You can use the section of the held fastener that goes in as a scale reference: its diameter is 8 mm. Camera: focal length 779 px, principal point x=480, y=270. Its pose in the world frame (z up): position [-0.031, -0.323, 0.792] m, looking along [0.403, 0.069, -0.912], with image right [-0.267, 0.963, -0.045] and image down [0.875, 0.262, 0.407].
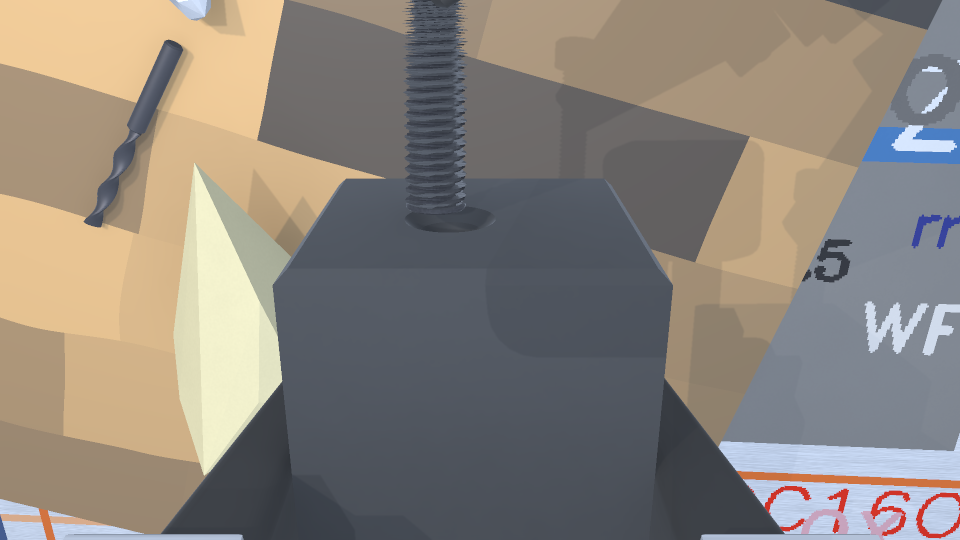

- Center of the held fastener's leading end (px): x=435, y=207
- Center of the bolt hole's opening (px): x=450, y=218
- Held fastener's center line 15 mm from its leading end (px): x=435, y=90
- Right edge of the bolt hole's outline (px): x=481, y=217
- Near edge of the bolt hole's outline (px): x=450, y=228
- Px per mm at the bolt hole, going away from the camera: 2.3
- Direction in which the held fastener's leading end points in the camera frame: [-0.02, 0.94, 0.33]
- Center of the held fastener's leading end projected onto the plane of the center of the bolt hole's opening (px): x=436, y=219
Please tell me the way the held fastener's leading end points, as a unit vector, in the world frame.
[0.96, 0.25, 0.08]
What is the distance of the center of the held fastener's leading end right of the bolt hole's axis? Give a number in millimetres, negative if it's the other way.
-2
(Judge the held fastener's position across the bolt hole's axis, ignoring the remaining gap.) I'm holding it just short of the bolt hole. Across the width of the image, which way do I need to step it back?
To the right.
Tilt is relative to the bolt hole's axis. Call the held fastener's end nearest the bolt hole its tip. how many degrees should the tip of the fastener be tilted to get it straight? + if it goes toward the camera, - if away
-2°
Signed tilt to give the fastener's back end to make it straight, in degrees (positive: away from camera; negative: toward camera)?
-2°
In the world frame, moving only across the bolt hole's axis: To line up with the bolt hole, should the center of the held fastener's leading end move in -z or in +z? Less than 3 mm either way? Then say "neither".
neither
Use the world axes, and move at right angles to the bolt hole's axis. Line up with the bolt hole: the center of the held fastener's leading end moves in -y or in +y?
+y
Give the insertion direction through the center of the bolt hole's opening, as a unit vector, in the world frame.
[0.96, 0.27, 0.05]
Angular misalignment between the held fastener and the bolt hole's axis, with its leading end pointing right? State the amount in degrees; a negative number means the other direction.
-1
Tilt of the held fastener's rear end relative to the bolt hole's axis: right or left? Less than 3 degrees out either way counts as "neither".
neither
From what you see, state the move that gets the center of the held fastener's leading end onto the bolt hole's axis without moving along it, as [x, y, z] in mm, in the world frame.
[-0.5, 1.8, -0.4]
